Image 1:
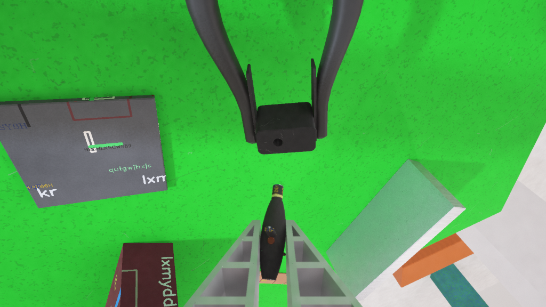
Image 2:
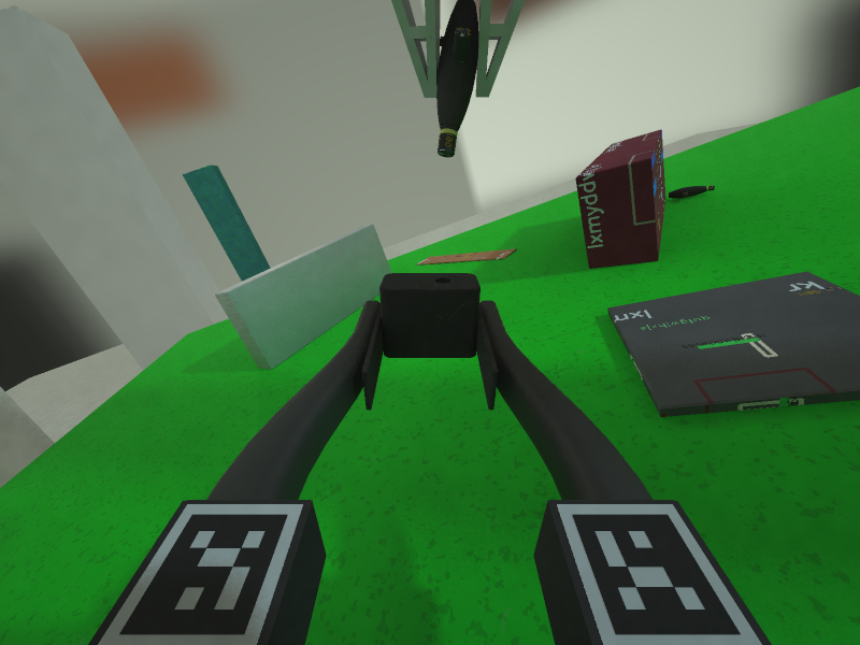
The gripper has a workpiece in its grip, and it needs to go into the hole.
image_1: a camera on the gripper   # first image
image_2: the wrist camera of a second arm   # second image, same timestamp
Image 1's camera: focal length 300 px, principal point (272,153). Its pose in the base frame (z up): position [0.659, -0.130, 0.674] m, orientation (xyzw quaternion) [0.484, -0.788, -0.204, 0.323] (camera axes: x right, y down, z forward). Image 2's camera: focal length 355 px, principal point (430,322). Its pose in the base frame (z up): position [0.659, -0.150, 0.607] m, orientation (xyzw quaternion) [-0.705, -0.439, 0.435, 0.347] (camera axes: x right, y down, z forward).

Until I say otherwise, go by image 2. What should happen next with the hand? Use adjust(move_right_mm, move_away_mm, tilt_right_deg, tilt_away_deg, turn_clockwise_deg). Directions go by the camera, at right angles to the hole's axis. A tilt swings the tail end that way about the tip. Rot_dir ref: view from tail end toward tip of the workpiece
adjust(0.0, 5.6, -7, -21, 0)
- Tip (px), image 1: (278,186)
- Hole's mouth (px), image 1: (277,142)
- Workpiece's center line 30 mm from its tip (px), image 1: (268,278)
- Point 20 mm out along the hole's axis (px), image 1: (278,176)
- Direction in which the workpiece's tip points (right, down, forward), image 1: [0.10, -0.89, 0.45]
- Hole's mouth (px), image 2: (443,280)
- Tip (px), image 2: (445,154)
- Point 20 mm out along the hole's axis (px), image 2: (444,201)
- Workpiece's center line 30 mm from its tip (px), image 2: (465,6)
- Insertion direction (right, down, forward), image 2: [0.00, 0.90, 0.43]
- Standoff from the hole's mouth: 30.2 mm
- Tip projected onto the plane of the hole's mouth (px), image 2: (443,287)
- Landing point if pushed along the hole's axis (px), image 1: (277,132)
